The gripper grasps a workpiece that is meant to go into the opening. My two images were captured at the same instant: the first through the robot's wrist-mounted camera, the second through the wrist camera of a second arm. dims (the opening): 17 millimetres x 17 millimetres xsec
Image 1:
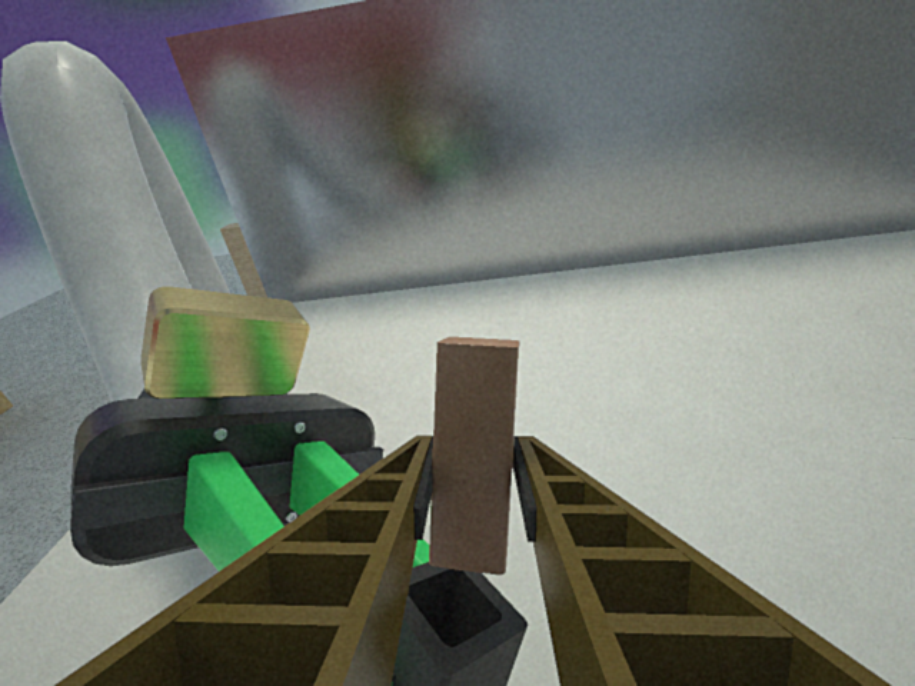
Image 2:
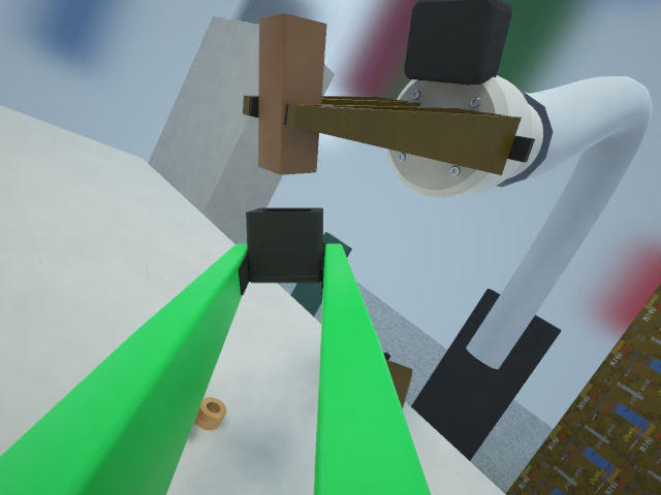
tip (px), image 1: (470, 548)
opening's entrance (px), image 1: (454, 602)
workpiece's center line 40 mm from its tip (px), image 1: (479, 365)
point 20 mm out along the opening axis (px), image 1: (477, 526)
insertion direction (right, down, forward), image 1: [-0.25, 0.95, 0.21]
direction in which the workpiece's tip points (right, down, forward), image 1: [-0.04, 0.99, 0.10]
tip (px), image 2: (287, 169)
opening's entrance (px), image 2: (287, 210)
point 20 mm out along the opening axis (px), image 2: (286, 153)
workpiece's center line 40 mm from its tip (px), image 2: (292, 40)
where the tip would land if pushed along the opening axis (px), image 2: (288, 210)
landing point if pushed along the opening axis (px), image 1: (454, 603)

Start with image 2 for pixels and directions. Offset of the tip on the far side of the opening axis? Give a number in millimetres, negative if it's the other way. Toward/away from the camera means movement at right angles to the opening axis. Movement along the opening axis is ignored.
0

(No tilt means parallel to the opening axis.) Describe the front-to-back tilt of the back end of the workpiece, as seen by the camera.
Leaning toward the camera

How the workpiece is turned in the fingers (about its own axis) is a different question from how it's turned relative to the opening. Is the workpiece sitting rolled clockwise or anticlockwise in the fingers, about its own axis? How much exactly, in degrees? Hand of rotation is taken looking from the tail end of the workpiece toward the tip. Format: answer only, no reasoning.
clockwise, 7°

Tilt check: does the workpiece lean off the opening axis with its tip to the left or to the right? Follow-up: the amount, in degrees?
left, 3°

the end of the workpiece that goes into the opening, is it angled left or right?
left

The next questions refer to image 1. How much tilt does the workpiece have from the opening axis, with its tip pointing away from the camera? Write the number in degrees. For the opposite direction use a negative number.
-4
